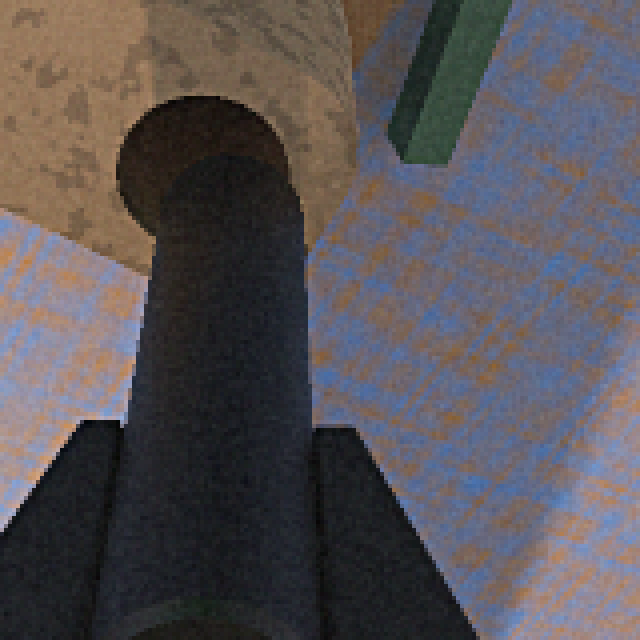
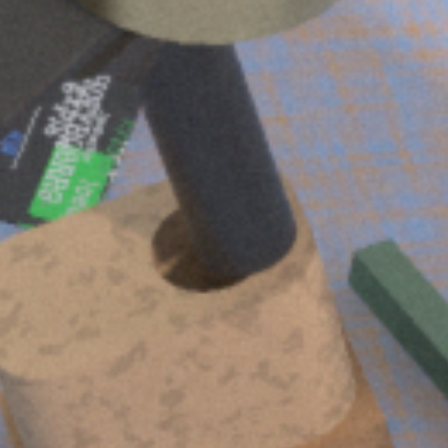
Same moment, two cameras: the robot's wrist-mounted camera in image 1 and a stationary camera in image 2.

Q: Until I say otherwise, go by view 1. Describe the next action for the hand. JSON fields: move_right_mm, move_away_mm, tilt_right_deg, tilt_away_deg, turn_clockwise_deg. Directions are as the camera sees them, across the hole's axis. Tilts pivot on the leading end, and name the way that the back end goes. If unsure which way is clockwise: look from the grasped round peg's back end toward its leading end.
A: {"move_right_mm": -3.8, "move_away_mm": -4.9, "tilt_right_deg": 0, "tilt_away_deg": 4, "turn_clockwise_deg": 0}

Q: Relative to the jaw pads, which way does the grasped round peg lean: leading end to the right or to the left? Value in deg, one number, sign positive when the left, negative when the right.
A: 1
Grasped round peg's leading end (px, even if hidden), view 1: (232, 218)
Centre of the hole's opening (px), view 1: (203, 175)
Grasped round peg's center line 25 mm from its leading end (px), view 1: (226, 312)
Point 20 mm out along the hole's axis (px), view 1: (194, 257)
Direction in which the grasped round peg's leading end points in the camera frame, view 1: [0.01, -0.45, 0.89]
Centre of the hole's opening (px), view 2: (211, 243)
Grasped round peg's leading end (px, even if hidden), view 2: (247, 241)
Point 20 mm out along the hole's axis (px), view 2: (187, 165)
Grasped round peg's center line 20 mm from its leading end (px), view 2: (217, 159)
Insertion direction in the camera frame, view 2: [0.30, 0.67, 0.67]
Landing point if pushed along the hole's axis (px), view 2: (248, 244)
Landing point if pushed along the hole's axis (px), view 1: (232, 215)
